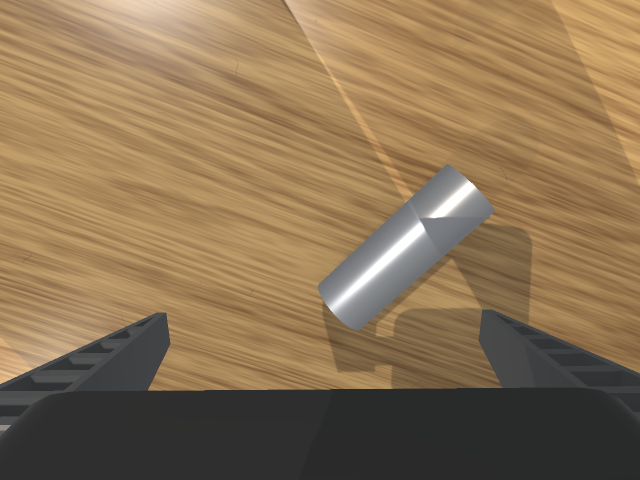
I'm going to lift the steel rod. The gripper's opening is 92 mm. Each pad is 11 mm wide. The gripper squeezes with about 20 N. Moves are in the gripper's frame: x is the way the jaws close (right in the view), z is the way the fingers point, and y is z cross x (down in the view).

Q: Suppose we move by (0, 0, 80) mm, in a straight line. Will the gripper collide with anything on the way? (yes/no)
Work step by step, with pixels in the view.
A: Path of the gripper's tip: (323, 326) to (323, 243)
Height above the table: 107 mm to 27 mm
After 75 mm, a finger hits the steel rod at (427, 243).
Answer: yes
